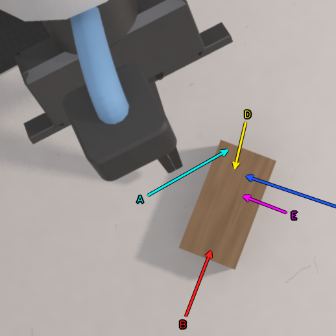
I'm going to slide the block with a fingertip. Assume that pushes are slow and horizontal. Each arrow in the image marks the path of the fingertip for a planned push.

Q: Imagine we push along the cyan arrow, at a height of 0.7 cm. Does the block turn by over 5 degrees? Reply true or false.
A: true
